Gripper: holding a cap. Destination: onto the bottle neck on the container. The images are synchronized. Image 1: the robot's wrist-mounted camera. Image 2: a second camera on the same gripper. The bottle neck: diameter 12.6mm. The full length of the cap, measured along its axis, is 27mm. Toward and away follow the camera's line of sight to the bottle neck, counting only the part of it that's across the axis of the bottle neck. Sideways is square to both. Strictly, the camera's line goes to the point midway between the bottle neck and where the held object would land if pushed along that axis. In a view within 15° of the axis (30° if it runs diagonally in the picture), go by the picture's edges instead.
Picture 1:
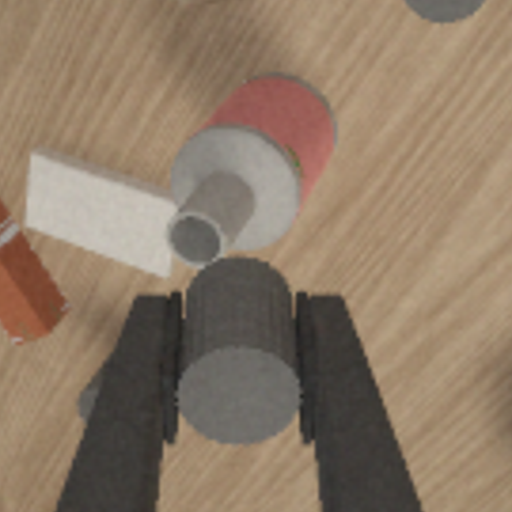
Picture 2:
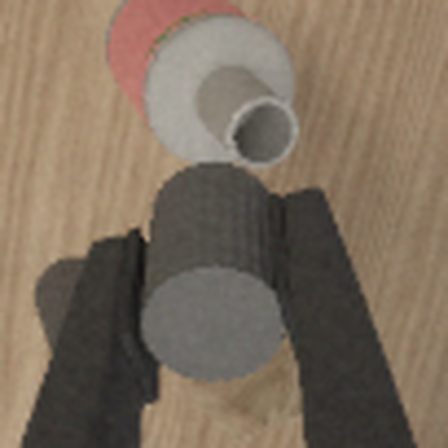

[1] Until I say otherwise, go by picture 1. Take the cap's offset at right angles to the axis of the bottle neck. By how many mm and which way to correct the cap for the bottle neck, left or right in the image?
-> 12.8 mm left
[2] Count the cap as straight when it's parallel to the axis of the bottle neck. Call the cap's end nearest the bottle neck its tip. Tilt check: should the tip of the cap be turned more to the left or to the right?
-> right
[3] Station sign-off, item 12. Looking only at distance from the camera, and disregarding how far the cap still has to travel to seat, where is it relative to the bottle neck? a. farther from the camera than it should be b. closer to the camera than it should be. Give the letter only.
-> b
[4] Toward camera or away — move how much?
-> 7.9 mm away from the camera.
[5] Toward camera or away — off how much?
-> 7.9 mm toward the camera.
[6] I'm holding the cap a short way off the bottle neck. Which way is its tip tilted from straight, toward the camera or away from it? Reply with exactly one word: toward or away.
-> away
